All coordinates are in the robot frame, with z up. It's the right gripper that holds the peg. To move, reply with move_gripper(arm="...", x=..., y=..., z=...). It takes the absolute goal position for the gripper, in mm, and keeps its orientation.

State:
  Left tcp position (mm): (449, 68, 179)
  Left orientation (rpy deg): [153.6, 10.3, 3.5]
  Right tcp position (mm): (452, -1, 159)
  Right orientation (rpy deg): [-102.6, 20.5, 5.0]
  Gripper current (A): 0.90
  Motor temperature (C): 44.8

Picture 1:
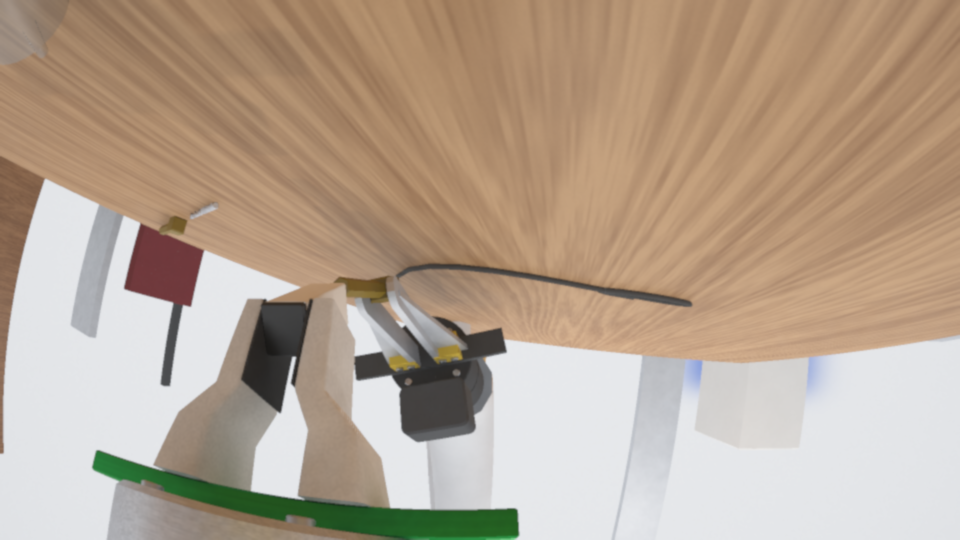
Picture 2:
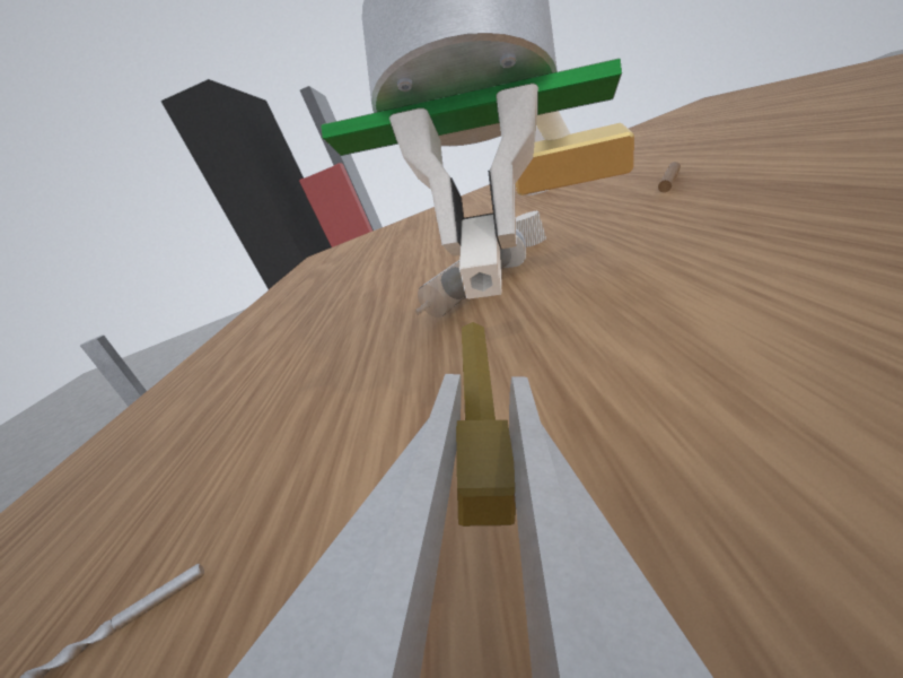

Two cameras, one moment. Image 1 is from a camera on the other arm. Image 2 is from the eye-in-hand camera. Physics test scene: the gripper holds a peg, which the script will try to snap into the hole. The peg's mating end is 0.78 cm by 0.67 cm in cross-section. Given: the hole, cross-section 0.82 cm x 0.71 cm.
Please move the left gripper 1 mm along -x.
move_gripper(arm="left", x=448, y=68, z=179)
